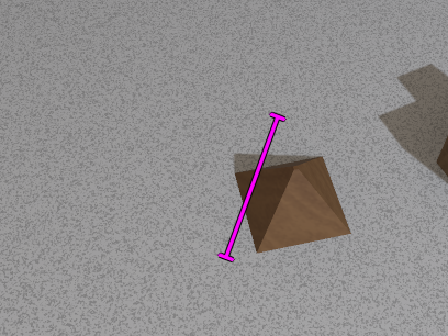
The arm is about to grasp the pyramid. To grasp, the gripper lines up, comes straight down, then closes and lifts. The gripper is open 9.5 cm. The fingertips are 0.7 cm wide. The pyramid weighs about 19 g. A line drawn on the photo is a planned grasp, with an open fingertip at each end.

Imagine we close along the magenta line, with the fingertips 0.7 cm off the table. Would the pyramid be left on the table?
Yes
